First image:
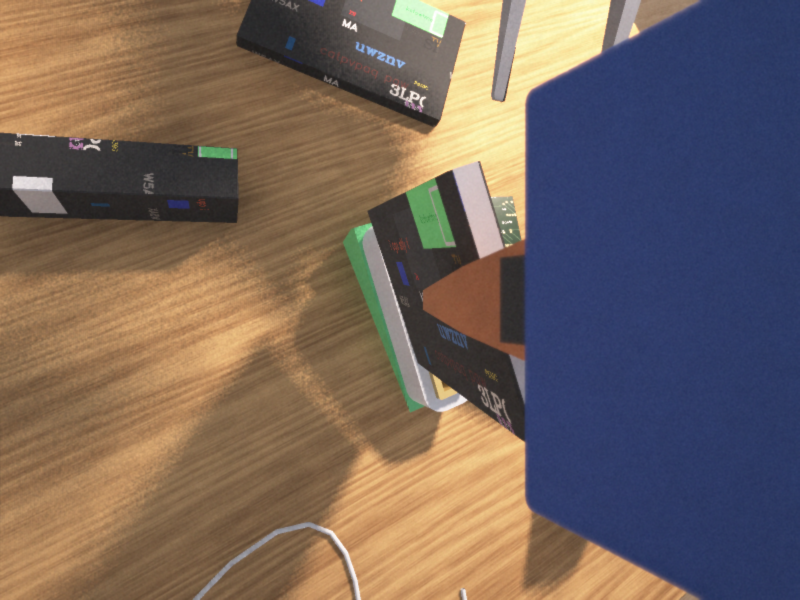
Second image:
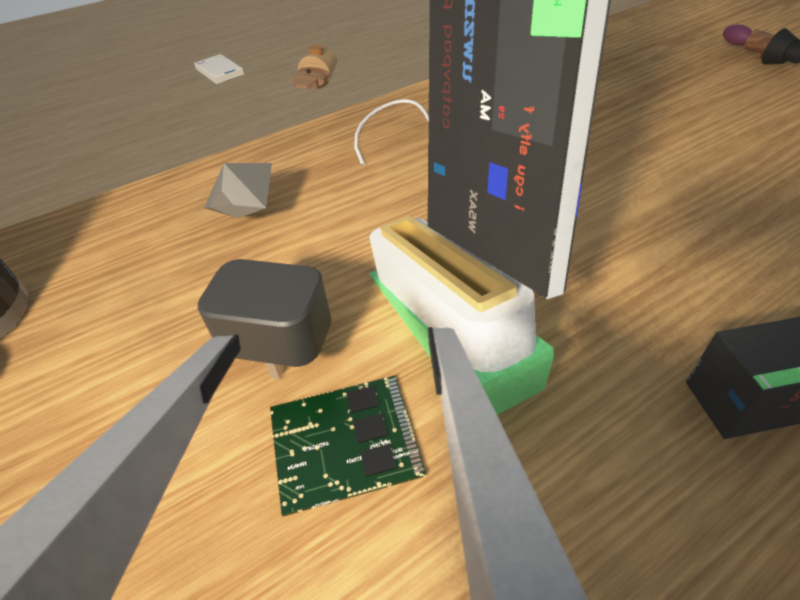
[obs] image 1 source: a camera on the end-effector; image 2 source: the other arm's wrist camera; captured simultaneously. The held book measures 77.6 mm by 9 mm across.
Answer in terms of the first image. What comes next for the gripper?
Tilt the held book's back end 4° toward the top of the picture and 9° away from the viewer, pivoting on its tip. Move the held book 13.5 mm toward the bottom of the picture and 17.6 mm away from the viewer. Then push it straight in.

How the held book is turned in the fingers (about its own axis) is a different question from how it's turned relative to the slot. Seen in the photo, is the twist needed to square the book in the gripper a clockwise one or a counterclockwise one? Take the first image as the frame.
It's a clockwise twist.

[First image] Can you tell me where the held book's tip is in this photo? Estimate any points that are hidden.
(401, 285)

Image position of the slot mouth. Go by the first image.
(431, 314)

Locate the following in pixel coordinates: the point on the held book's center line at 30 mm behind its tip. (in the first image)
(416, 288)

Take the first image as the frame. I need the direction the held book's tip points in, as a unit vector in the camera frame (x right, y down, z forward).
[-0.22, -0.08, 0.97]

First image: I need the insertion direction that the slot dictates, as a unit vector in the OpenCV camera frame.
[-0.38, -0.02, 0.93]

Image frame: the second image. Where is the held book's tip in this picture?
(486, 256)

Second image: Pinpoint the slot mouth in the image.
(438, 252)

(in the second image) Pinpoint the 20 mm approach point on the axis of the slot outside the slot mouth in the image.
(432, 209)

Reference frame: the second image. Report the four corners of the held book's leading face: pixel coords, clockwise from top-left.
(429, 227), (443, 224), (562, 293), (546, 298)

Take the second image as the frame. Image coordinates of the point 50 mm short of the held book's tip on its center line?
(496, 126)

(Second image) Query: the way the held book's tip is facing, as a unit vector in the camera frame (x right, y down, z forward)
[0.02, 0.87, 0.49]

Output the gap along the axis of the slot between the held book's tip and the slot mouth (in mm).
1.5 mm

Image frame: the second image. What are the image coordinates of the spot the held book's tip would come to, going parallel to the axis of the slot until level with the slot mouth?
(487, 259)

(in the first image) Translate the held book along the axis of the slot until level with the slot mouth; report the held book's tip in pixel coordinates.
(400, 285)
